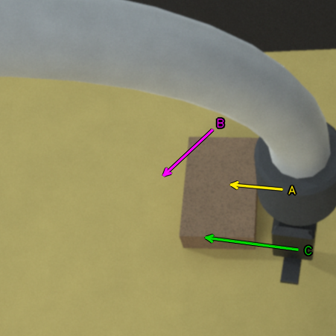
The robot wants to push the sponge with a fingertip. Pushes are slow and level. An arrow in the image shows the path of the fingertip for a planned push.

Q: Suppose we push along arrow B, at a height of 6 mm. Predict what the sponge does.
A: It slides, and turns counterclockwise by about 30° (seen from above).
